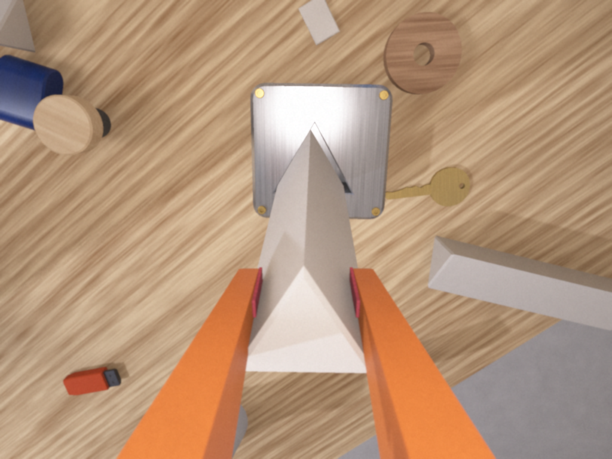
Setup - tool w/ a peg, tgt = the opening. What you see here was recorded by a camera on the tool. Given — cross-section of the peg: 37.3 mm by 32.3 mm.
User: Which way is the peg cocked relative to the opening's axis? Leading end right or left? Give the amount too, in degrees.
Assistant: 1 degree right
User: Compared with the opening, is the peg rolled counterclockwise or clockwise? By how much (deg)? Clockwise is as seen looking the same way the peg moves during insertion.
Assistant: 1 degree counterclockwise
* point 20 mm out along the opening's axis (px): (314, 176)
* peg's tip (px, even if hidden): (310, 166)
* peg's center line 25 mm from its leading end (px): (309, 182)
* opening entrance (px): (313, 170)
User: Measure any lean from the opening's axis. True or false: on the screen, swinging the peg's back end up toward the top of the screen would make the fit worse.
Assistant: False
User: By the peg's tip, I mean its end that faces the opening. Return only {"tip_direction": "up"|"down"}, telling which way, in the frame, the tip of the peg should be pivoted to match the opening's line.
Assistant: {"tip_direction": "down"}
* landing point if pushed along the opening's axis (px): (310, 165)
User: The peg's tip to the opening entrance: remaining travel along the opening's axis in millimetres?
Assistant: Can't tell exactly when looking along the axis: about 0 to 11 mm. A side view would settle it.
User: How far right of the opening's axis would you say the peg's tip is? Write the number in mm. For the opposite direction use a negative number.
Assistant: -1.9
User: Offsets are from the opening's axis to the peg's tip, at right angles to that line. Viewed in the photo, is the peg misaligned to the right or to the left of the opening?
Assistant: Left
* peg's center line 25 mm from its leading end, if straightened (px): (311, 174)
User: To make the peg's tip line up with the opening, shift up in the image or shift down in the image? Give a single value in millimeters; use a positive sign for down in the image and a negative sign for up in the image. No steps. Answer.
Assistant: 2.9
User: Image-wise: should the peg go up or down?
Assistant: Down
